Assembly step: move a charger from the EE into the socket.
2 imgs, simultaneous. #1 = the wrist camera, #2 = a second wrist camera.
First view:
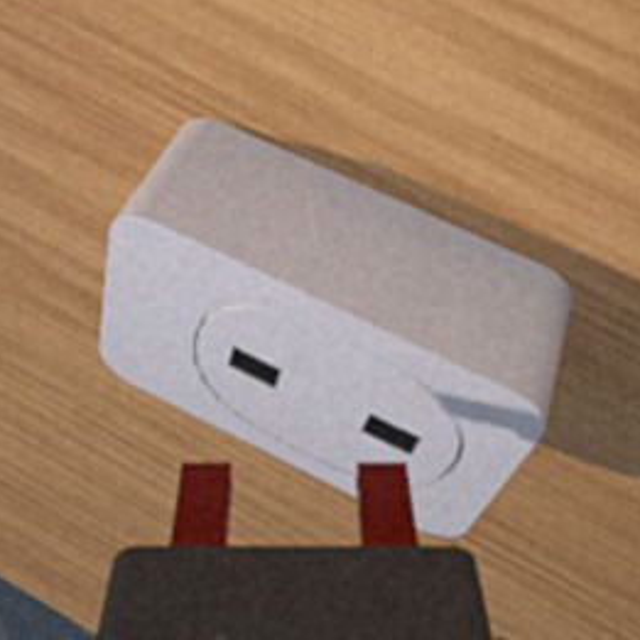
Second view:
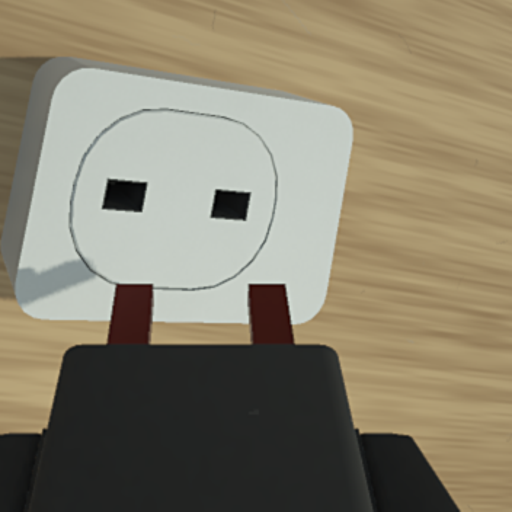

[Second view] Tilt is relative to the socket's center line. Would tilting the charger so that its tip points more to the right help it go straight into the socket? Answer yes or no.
no

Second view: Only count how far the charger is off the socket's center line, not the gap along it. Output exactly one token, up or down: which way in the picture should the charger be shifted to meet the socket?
up

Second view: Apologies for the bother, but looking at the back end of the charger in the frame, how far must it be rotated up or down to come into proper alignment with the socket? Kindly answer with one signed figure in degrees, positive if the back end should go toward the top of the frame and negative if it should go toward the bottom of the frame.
+19°

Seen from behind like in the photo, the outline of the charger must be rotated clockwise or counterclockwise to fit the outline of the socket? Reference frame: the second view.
clockwise

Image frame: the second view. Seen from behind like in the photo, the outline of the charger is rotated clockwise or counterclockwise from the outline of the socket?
counterclockwise

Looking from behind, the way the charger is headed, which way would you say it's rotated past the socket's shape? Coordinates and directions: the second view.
Counterclockwise.

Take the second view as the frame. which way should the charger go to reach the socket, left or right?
right
